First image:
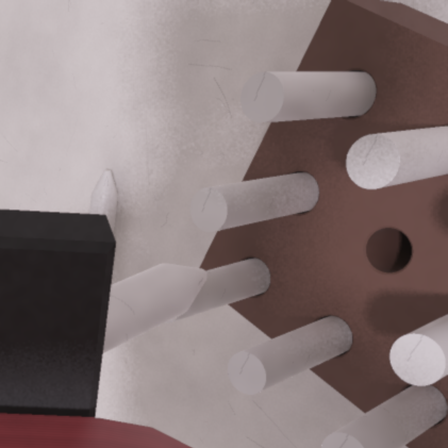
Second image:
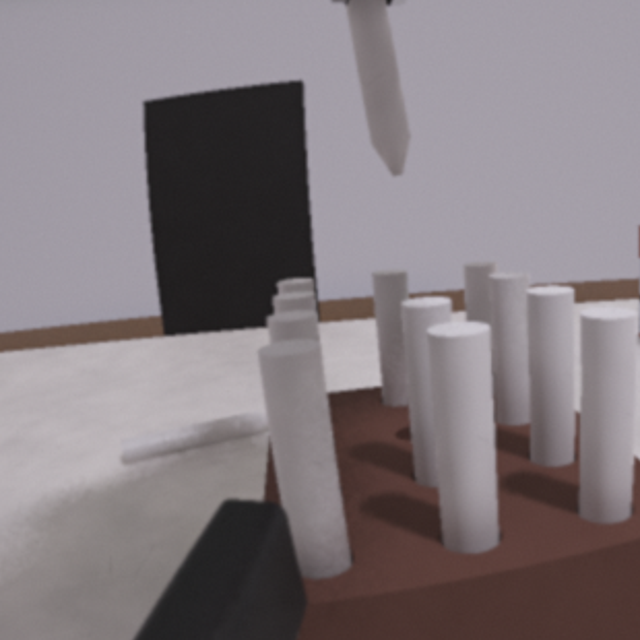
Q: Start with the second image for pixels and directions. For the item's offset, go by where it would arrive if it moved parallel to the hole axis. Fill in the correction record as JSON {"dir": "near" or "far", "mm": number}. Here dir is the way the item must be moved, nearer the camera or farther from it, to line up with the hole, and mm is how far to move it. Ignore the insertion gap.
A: {"dir": "near", "mm": 9.6}

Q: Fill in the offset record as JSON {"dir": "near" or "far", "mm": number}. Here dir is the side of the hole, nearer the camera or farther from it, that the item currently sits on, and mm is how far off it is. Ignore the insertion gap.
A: {"dir": "far", "mm": 9.6}

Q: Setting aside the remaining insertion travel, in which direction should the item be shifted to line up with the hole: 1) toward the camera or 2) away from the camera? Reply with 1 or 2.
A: 1

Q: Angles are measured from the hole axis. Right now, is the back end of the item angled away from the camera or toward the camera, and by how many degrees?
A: Toward the camera, 3 degrees

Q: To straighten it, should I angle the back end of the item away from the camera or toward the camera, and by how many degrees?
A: Away from the camera, 3 degrees

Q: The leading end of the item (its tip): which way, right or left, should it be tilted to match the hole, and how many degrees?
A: Left, 8°

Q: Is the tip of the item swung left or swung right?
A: It's swung right.
